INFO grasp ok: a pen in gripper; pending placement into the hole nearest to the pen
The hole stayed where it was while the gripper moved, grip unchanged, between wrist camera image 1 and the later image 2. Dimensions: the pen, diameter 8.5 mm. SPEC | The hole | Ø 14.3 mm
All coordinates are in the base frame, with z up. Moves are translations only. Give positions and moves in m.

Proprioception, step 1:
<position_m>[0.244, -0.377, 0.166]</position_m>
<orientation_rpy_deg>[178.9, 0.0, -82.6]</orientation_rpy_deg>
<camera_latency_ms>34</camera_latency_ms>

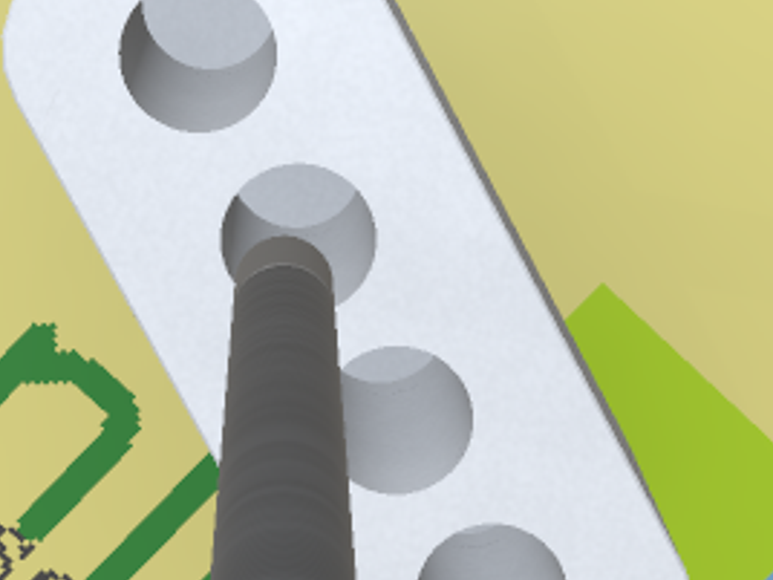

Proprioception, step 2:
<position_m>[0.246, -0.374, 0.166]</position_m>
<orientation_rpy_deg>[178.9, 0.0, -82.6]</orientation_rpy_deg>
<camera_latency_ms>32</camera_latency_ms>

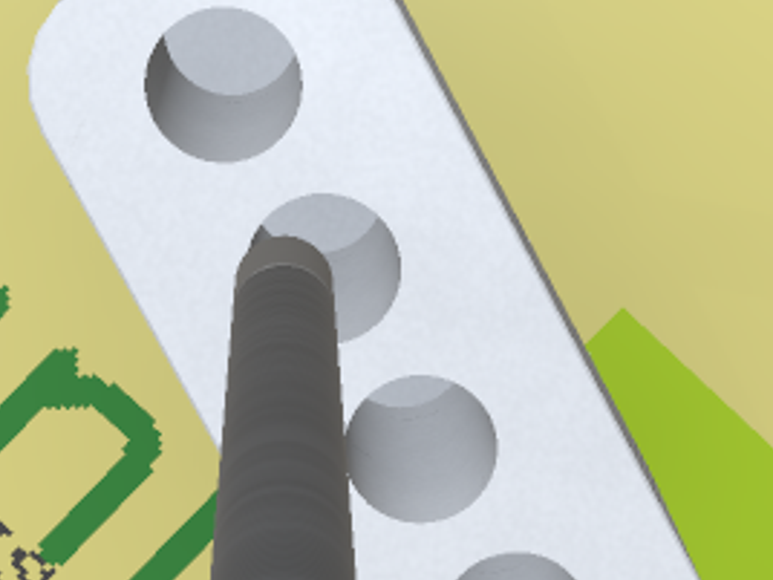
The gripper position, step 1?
[0.244, -0.377, 0.166]

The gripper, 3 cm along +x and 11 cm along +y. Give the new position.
[0.276, -0.264, 0.166]

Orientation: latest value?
[178.9, 0.0, -82.6]
